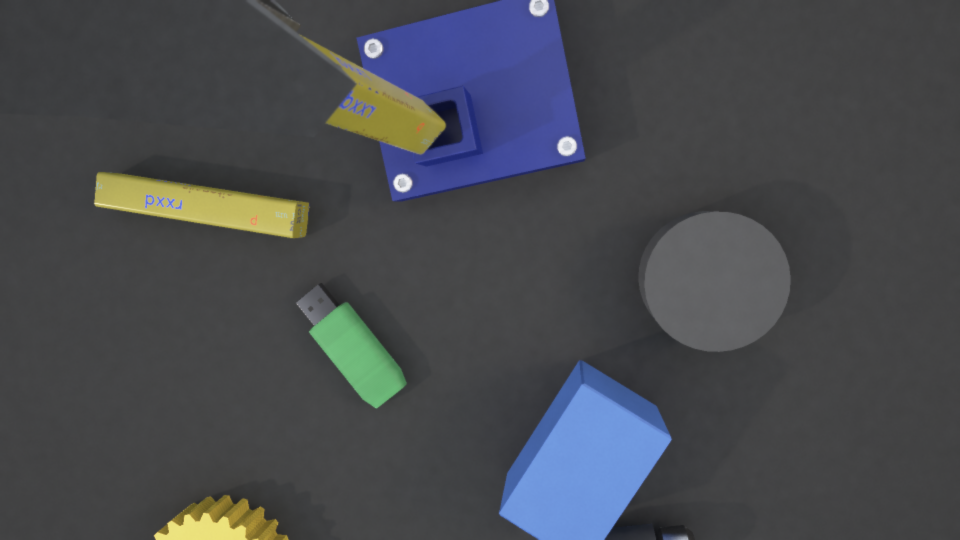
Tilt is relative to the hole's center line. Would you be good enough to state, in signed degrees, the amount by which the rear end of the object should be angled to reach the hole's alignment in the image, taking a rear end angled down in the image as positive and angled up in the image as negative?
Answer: +3°
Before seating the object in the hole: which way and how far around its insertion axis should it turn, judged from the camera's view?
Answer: clockwise 34°
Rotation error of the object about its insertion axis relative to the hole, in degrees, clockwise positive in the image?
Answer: -34
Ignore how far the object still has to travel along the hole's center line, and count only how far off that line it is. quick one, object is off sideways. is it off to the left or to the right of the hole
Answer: to the left
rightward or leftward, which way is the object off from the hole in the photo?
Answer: leftward
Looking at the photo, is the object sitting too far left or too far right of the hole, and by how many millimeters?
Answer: Too far left, 6 mm
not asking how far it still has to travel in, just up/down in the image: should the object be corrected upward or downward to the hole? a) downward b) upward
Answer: b
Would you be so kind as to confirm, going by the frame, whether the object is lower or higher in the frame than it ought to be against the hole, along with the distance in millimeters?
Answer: Lower, 1 mm
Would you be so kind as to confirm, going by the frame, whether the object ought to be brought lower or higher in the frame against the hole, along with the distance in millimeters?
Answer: Higher, 1 mm
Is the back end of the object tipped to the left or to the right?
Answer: left
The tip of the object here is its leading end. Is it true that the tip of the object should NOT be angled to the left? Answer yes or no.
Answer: no
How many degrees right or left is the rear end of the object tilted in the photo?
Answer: 11° left.
